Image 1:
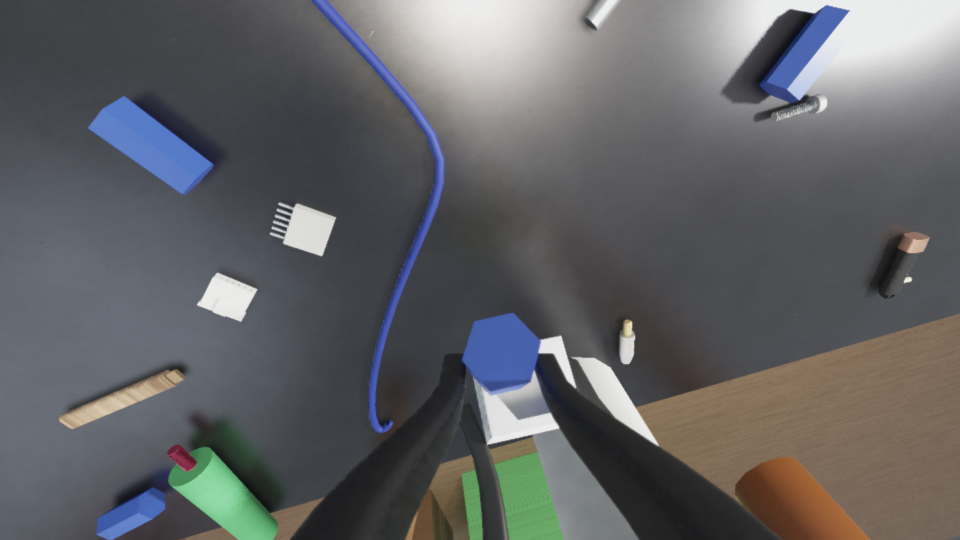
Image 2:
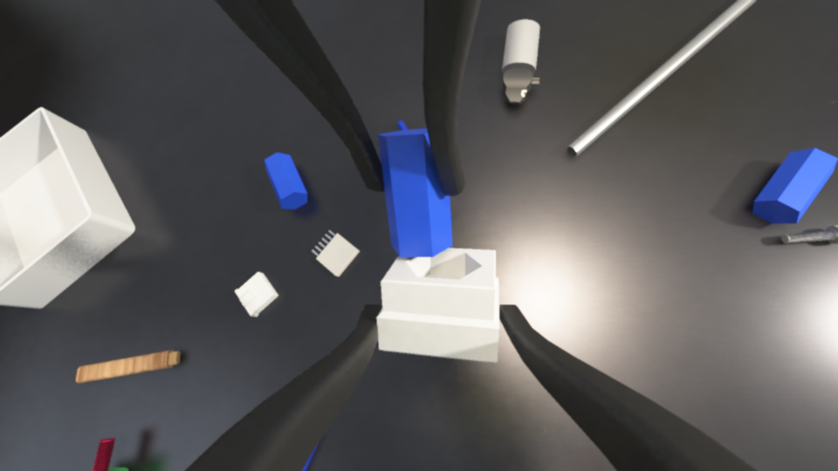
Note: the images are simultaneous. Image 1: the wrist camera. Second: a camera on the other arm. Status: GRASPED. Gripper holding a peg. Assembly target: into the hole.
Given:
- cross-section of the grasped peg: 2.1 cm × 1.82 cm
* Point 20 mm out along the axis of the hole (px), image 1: (536, 376)
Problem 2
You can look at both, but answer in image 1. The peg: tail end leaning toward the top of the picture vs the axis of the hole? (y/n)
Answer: No
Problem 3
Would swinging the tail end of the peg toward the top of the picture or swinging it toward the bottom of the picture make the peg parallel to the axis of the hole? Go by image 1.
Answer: Up
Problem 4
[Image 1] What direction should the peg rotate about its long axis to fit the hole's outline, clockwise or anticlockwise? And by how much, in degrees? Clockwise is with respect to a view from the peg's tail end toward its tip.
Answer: Clockwise, 1 deg
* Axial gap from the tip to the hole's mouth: 3 mm
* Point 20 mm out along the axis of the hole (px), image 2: (443, 201)
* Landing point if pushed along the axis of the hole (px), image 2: (421, 253)
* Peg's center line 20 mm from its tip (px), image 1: (500, 358)
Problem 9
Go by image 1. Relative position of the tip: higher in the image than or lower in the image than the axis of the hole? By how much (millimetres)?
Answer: Higher, 6 mm
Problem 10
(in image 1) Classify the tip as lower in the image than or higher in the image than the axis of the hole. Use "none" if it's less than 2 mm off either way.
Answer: Higher
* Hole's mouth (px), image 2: (443, 263)
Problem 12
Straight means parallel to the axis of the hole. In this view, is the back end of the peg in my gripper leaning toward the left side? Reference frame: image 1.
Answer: Yes
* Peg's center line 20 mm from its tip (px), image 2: (416, 187)
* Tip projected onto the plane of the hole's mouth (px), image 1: (498, 366)
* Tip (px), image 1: (499, 365)
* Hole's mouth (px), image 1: (527, 384)
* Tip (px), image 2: (421, 245)
